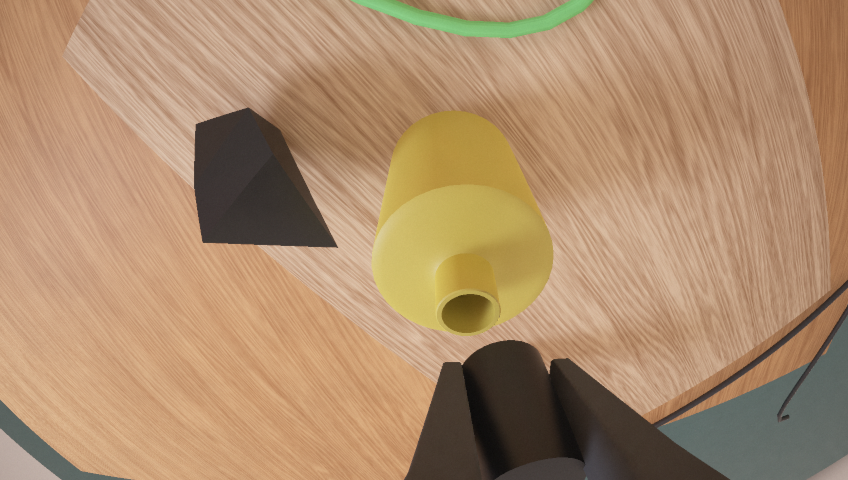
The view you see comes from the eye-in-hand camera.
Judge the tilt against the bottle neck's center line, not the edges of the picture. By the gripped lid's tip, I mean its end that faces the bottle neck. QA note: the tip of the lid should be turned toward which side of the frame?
Right
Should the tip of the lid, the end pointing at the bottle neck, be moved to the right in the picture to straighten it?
Yes
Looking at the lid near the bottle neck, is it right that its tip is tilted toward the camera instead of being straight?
No
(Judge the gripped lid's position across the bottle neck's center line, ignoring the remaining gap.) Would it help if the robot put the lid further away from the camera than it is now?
No
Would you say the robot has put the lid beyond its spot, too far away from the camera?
Yes
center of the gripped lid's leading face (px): [500, 371]
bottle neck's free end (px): [468, 314]
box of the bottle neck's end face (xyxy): [435, 289, 500, 336]
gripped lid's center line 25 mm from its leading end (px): [527, 460]
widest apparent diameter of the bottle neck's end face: 65 px
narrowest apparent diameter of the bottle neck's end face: 47 px
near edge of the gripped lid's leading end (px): [497, 340]
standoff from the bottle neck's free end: 14.2 mm
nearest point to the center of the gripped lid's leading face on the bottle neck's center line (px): [472, 357]
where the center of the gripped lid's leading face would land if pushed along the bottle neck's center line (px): [494, 328]
